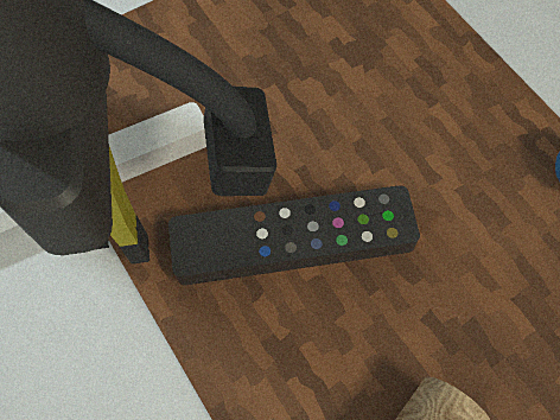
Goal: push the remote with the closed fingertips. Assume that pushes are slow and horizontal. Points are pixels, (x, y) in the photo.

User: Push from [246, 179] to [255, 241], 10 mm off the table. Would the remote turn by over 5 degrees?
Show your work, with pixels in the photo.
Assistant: In the photo, it goes mostly down.
The center of mass is at [294, 234].
The push's line passes left of the center of mass.
Pushing down, left of the center of mass, turns it counterclockwise.
Answer: Yes.
